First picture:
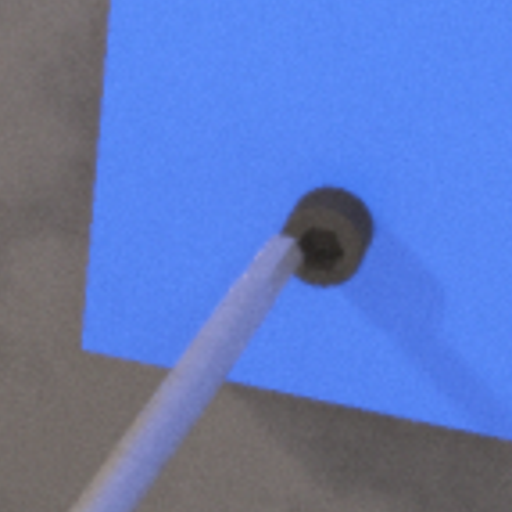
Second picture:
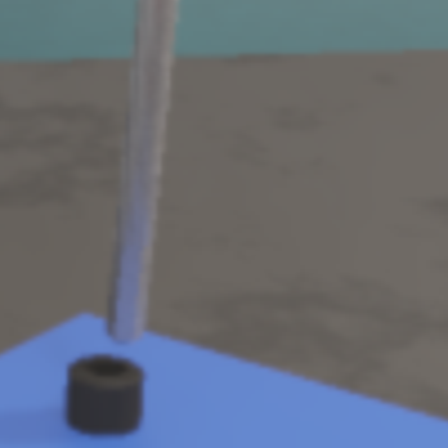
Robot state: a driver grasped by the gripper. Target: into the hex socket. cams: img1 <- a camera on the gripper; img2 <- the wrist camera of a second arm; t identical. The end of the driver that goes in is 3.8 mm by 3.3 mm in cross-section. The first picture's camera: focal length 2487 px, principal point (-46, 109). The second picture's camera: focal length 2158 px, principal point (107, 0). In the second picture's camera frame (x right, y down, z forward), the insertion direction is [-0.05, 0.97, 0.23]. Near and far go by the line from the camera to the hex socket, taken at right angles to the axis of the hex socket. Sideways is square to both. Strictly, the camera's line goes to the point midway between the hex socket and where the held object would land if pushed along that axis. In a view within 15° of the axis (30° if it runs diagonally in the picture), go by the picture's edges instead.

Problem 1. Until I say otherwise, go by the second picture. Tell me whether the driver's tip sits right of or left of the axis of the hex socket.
Right
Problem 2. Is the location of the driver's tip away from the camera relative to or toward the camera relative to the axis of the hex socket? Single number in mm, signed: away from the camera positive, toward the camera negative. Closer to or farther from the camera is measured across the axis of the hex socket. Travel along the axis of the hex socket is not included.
2.3
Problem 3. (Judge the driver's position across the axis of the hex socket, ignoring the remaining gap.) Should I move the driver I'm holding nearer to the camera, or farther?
I should move it nearer.
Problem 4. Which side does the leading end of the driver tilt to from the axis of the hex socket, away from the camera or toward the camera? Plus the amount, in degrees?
1° toward
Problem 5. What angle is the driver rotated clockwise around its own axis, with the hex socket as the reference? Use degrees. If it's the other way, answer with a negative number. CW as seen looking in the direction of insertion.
0
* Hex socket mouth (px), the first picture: (320, 249)
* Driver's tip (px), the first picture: (283, 252)
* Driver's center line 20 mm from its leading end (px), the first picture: (222, 340)
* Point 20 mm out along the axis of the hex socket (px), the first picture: (270, 344)
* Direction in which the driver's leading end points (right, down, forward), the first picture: [0.36, -0.30, 0.88]
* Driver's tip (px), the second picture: (124, 337)
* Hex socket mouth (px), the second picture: (106, 368)
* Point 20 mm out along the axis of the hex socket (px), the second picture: (116, 172)
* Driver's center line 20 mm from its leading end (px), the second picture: (143, 142)
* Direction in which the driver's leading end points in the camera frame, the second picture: [-0.09, 0.97, 0.21]
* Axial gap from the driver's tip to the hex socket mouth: 2.4 mm
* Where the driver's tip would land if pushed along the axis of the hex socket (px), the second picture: (122, 359)
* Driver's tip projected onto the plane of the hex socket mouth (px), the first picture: (288, 242)
